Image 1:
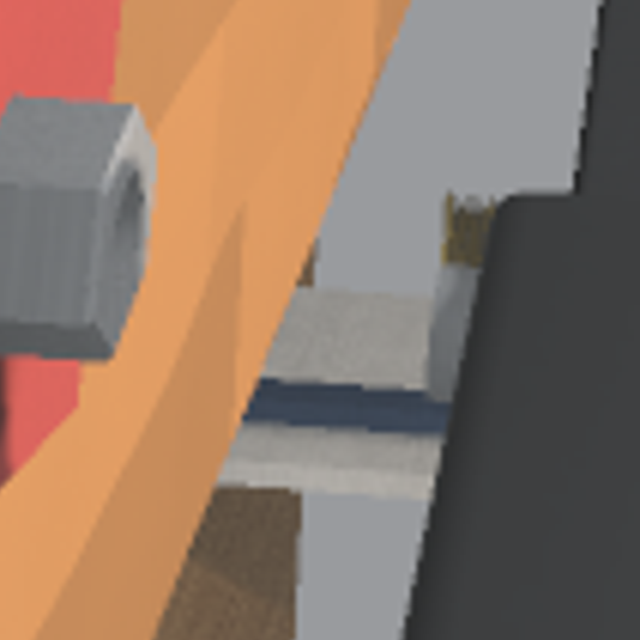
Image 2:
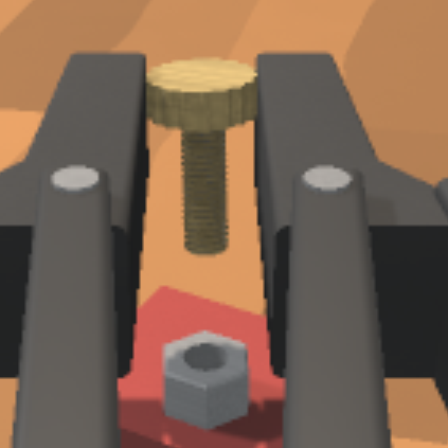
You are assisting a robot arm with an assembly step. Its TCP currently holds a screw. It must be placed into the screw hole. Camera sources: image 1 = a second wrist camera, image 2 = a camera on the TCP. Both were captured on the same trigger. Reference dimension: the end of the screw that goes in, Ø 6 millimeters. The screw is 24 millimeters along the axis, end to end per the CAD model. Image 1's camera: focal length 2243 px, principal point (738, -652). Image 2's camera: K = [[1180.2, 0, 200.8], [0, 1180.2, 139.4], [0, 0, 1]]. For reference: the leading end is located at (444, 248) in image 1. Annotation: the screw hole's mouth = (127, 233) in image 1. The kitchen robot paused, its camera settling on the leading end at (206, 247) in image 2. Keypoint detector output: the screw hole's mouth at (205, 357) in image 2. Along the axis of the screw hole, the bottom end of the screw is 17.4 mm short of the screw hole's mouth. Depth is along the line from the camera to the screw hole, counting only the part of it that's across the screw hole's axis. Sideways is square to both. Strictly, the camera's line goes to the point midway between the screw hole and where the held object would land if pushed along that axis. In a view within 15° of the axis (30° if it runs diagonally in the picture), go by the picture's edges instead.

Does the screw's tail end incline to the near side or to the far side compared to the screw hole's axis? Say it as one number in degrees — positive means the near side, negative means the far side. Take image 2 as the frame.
-6

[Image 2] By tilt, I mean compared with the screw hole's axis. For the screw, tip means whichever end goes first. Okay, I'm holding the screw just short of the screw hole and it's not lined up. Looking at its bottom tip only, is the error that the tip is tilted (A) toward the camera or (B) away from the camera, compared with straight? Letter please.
A
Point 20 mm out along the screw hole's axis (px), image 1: (489, 260)
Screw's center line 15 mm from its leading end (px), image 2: (203, 141)
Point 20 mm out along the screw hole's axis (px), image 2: (206, 233)
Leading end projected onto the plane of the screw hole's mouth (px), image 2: (206, 354)
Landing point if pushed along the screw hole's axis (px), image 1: (131, 225)
